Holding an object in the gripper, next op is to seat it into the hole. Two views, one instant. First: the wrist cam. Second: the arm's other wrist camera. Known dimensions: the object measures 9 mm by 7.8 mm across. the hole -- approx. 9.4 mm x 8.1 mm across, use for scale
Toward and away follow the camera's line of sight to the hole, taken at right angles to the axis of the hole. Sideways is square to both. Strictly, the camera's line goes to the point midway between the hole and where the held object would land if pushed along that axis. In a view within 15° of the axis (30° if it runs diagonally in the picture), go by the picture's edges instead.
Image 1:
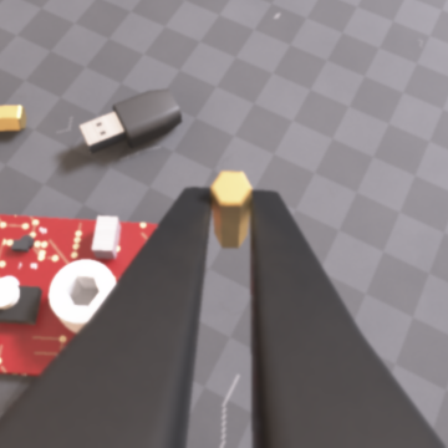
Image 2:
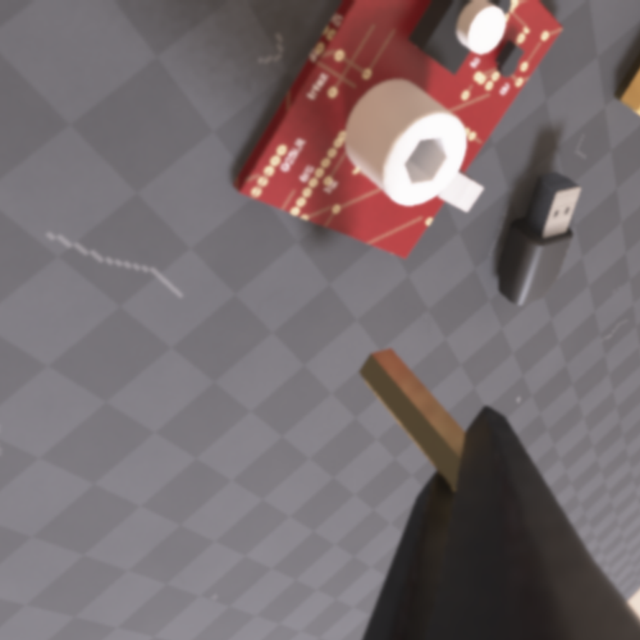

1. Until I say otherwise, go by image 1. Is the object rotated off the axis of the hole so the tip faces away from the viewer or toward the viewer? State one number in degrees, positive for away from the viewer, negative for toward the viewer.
6
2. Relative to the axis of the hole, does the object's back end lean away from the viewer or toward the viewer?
Toward
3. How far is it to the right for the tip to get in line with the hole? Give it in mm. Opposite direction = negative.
-41.7
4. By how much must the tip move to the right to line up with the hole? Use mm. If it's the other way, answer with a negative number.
-41.7
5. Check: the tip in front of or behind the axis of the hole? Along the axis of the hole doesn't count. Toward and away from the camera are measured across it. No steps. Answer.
Behind
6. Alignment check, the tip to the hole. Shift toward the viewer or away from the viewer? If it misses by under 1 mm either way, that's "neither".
Toward
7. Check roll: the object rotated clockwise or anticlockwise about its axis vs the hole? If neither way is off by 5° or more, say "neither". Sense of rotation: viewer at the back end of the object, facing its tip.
neither
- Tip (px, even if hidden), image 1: (230, 234)
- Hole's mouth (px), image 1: (82, 290)
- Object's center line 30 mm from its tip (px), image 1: (231, 200)
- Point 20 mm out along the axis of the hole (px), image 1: (66, 265)
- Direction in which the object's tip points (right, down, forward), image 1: [-0.03, 0.39, 0.92]
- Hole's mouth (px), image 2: (427, 160)
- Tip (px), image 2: (377, 364)
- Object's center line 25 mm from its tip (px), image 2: (447, 446)
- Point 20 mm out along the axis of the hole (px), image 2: (503, 224)
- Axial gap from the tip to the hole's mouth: 3.5 mm
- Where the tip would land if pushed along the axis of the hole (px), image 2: (367, 353)
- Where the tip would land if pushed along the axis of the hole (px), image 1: (230, 239)
